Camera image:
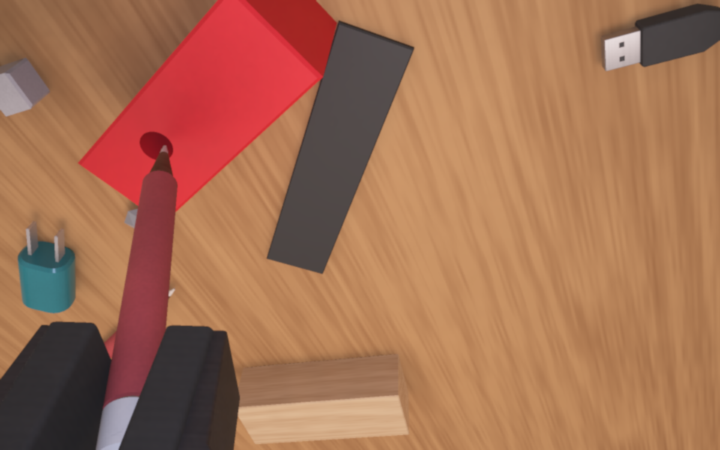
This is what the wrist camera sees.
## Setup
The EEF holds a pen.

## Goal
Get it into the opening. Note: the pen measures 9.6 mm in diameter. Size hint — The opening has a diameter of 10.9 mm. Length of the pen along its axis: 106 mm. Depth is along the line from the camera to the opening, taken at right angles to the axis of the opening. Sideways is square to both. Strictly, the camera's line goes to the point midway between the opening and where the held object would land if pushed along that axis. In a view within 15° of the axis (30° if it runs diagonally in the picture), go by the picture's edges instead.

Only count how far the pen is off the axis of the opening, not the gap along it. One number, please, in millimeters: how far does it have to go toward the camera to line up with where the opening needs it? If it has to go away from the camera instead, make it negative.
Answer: -4.4 mm

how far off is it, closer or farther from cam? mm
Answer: closer, 4.4 mm

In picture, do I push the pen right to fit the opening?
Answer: No

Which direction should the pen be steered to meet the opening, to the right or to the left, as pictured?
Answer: It should be steered to the left.

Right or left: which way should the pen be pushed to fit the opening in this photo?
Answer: It should be pushed to the left.

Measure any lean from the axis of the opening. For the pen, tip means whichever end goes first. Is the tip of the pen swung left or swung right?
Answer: It's swung left.
